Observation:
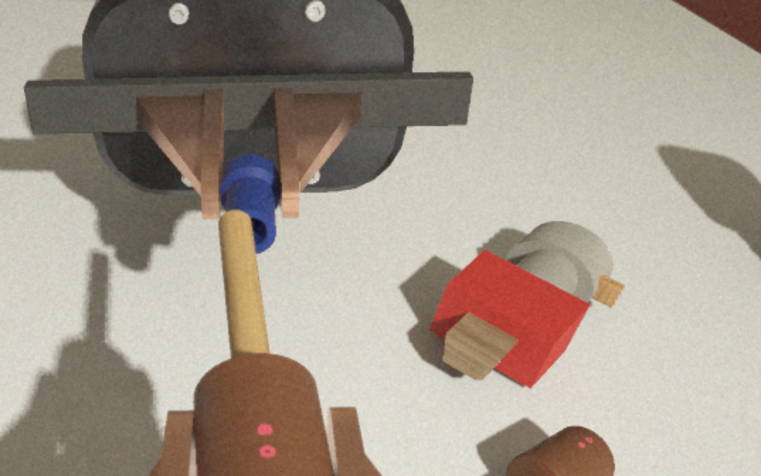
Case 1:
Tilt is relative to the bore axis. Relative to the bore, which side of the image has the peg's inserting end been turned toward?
Left
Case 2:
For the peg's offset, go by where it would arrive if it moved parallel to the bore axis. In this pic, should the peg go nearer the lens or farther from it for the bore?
Farther
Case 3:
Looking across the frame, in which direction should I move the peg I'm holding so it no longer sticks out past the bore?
To the right.
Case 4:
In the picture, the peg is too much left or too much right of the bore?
Too much left
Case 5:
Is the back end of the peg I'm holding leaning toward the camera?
No.
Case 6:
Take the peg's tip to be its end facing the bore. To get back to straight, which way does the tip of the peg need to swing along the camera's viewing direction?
Away from the camera
